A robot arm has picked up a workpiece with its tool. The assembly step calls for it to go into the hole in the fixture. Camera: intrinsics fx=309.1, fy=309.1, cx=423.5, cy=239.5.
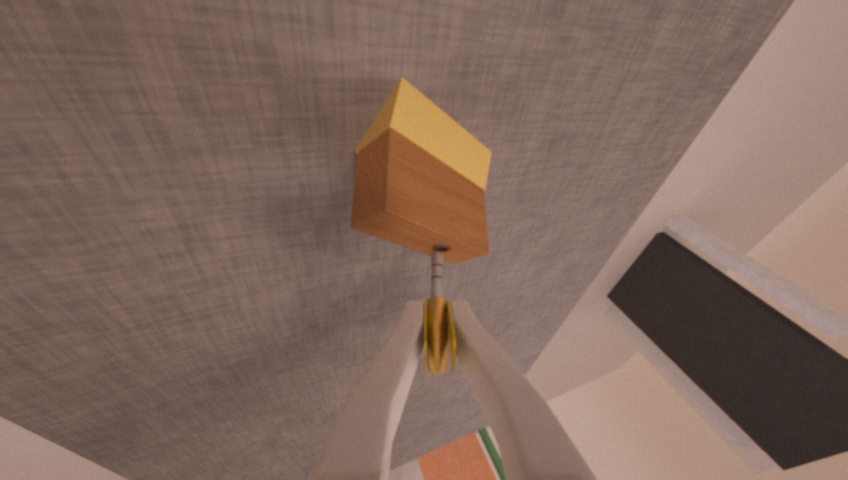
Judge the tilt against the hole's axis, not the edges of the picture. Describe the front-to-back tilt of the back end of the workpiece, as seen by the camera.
Leaning toward the camera
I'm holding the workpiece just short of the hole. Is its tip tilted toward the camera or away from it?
Away from the camera.
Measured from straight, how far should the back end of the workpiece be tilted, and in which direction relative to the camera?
11.1°, away from the camera
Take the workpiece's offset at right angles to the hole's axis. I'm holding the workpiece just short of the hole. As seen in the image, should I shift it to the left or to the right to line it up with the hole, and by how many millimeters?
To the right, 3.0 mm
